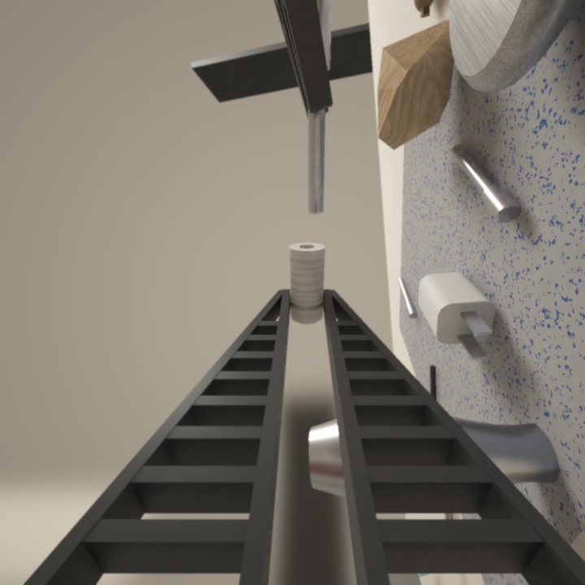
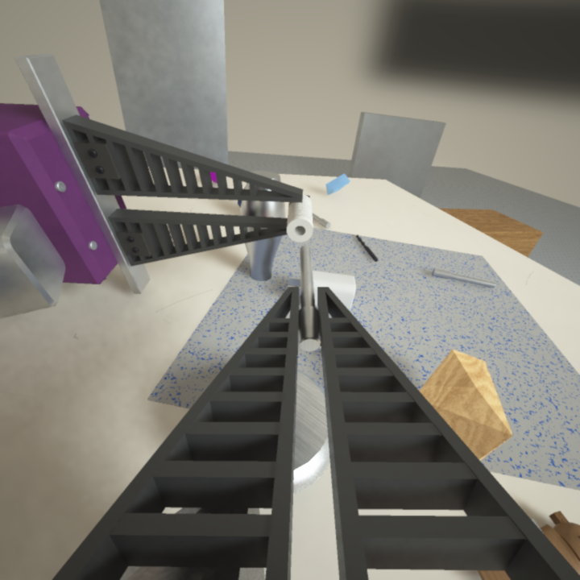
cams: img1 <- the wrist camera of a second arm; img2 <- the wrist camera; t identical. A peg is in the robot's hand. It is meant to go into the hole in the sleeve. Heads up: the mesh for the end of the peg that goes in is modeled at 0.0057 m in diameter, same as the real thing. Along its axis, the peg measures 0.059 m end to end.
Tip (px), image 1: (315,213)
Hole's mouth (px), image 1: (307,246)
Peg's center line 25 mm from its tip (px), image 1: (316,137)
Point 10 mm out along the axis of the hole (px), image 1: (307,219)
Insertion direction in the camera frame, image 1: [0.00, 0.91, 0.41]
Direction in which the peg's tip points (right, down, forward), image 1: [0.01, 0.92, 0.39]
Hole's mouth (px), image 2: (299,230)
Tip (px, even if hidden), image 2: (305,249)
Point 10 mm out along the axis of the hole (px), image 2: (299,241)
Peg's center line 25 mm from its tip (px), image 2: (307,281)
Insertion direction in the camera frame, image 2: [0.00, -0.69, 0.72]
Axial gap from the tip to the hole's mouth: 11.9 mm
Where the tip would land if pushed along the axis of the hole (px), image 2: (305,236)
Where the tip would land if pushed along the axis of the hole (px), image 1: (315,244)
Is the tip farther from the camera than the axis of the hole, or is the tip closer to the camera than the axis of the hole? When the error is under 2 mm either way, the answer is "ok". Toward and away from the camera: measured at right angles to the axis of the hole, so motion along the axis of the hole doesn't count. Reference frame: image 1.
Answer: Farther
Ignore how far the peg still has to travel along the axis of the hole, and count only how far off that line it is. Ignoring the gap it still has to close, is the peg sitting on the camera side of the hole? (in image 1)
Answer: No
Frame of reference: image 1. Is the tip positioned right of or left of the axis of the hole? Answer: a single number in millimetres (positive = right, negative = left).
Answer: 3.2
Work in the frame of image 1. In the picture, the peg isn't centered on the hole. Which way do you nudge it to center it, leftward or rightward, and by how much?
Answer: Leftward, 3.2 mm
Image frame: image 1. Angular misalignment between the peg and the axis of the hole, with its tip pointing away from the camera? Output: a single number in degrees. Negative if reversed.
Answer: -0.8
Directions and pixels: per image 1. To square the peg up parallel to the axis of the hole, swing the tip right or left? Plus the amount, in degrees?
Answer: 0.4° left
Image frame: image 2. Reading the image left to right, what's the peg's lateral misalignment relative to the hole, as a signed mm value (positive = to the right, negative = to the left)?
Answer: +2.8 mm
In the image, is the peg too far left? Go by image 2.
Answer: No
